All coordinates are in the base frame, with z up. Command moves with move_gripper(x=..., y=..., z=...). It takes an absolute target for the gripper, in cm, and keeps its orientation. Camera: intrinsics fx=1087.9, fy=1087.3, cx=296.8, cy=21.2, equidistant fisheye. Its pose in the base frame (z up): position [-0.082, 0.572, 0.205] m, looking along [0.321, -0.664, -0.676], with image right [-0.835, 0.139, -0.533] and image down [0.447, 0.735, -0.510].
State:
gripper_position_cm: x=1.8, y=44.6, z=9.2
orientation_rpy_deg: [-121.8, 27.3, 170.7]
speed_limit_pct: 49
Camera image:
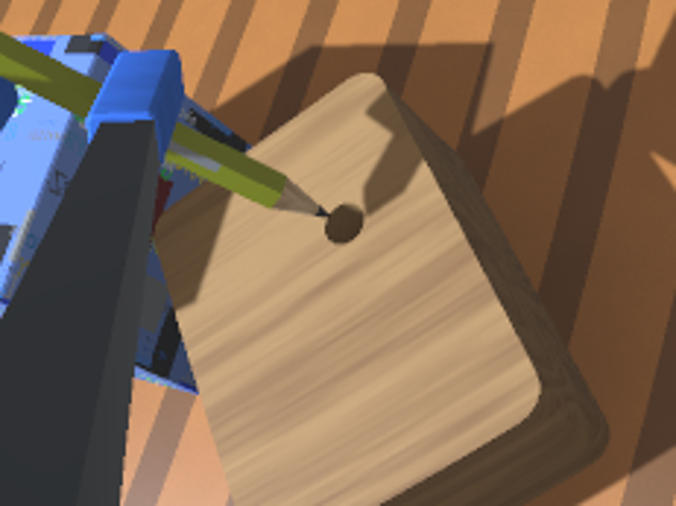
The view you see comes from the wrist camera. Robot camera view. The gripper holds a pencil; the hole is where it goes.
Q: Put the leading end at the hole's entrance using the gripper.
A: move_gripper(x=1.8, y=44.5, z=8.6)
